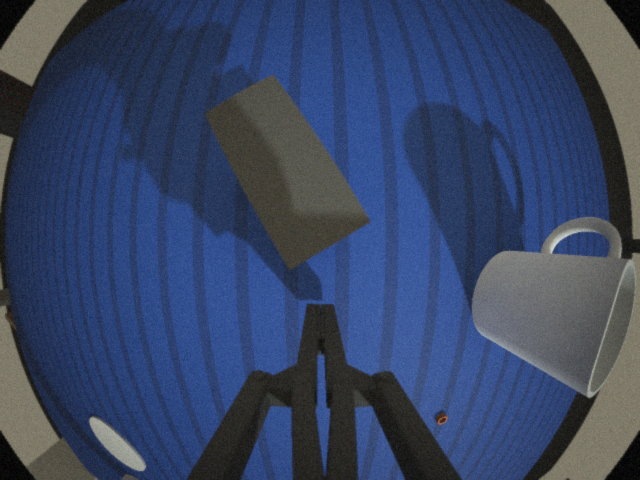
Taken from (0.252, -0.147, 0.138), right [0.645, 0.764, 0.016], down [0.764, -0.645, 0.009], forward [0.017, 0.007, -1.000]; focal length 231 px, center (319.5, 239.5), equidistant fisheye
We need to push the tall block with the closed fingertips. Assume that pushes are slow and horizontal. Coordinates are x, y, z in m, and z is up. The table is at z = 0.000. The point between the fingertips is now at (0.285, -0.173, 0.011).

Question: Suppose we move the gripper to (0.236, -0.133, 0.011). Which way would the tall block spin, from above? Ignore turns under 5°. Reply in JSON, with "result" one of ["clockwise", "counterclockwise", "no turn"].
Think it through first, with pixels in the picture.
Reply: The push goes from (320, 311) to (317, 200).
In the picture, it goes mostly up.
The center of mass is at (289, 182). Projected to the push's height, it's at (293, 191).
The push's line passes right of the center of mass.
Pushing up, right of the center of mass, turns it counterclockwise.
Answer: {"result": "counterclockwise"}

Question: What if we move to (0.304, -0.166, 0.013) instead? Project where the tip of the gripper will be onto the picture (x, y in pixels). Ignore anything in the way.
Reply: (350, 328)

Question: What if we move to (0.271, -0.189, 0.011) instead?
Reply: (282, 311)

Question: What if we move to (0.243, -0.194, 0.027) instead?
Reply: (235, 284)

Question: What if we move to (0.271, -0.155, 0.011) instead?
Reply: (328, 274)
